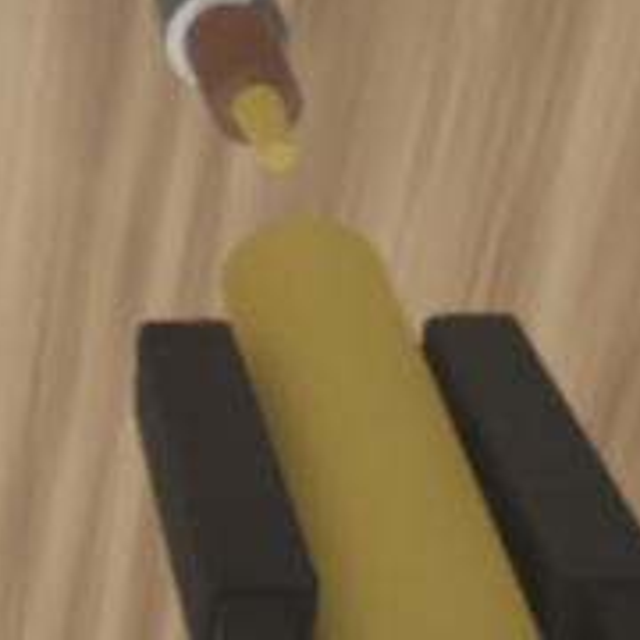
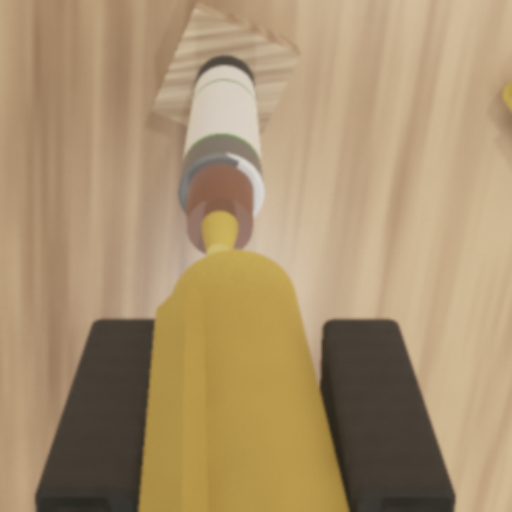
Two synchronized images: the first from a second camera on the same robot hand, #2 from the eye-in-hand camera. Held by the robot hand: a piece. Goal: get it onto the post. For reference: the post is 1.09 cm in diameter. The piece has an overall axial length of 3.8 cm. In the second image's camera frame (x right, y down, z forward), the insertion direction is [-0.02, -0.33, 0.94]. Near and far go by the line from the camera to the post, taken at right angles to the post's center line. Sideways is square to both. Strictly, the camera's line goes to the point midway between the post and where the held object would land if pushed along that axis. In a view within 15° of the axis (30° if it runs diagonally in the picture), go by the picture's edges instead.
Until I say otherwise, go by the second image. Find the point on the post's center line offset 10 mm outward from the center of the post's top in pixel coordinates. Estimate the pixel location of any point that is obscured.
(217, 294)
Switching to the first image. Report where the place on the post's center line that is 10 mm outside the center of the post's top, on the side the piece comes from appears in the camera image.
(310, 230)
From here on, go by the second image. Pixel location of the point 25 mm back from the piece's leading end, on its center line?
(249, 471)
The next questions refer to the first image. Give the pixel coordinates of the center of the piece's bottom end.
(302, 281)
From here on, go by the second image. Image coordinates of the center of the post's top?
(218, 254)
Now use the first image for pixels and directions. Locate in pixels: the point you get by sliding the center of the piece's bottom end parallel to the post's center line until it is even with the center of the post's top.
(257, 169)
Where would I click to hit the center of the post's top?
(278, 156)
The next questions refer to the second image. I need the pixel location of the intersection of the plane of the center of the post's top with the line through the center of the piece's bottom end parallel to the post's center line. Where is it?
(233, 243)
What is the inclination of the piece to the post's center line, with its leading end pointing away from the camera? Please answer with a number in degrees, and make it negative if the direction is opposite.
0
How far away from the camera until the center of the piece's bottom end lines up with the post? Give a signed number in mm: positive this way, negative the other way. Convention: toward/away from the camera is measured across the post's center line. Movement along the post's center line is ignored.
1.6
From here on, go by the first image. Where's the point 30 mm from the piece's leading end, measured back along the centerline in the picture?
(414, 618)
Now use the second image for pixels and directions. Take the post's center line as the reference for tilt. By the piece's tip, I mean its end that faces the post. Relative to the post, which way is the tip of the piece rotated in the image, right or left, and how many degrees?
Left, 3 degrees
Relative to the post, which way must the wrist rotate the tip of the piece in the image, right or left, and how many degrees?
Right, 3 degrees
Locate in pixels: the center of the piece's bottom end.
(233, 304)
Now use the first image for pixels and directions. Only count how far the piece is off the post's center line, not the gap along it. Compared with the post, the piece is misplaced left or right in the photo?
Left
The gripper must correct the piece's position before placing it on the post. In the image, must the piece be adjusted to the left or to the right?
To the right
